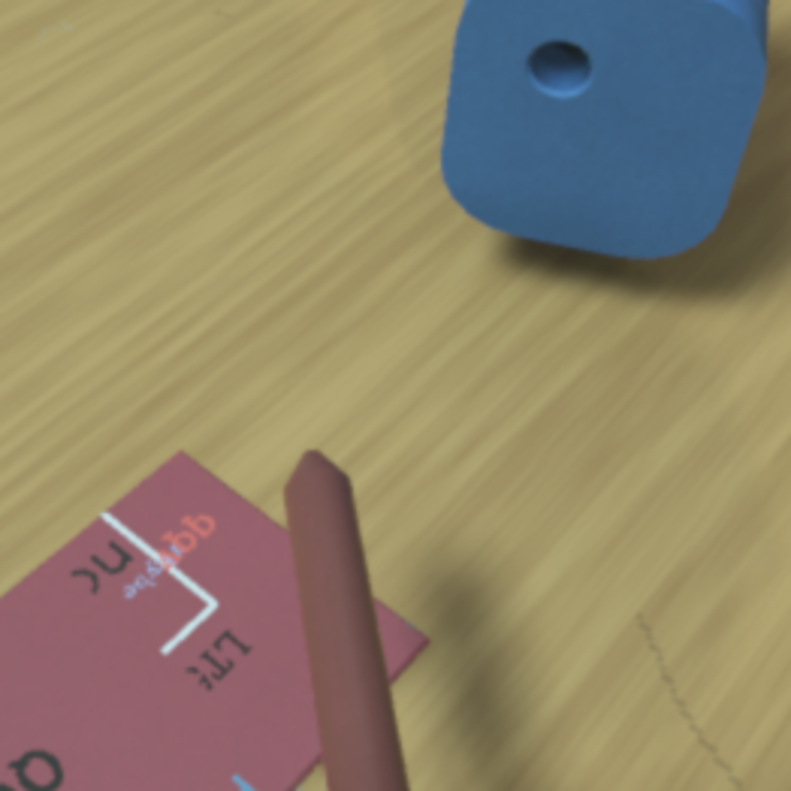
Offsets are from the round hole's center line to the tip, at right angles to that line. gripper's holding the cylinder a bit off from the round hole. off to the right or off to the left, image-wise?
to the left

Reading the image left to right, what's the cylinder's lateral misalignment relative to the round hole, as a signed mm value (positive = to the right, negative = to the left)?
-11.8 mm

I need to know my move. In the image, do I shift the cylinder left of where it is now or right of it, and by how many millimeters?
Right of it, 11.8 mm

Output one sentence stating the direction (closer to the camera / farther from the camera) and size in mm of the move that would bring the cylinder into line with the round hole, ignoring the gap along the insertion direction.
Move it 6.8 mm closer to the camera.

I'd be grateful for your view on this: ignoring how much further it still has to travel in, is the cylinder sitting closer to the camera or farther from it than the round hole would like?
farther

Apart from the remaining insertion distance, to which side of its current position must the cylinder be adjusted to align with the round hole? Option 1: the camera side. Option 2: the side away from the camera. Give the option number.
1

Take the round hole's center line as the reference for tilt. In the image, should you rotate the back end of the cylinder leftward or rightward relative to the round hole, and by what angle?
Leftward, 22°

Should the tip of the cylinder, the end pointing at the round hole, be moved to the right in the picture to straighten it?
Yes

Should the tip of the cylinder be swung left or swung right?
It should be swung right.
